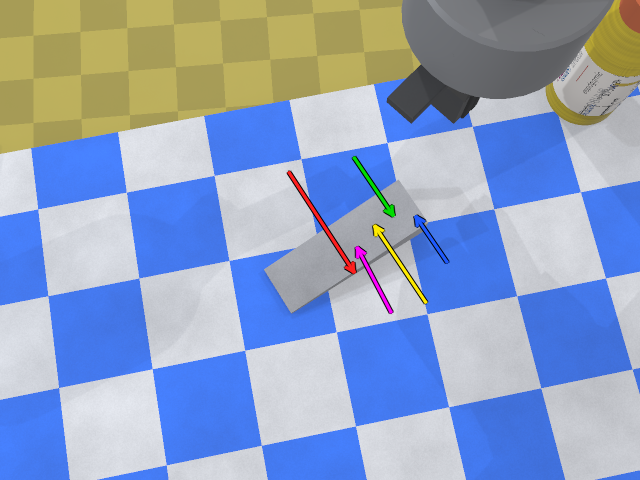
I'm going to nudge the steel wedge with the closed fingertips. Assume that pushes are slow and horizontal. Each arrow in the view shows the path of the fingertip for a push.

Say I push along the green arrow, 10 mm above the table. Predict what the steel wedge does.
It slides, and turns clockwise by about 25° (seen from above).
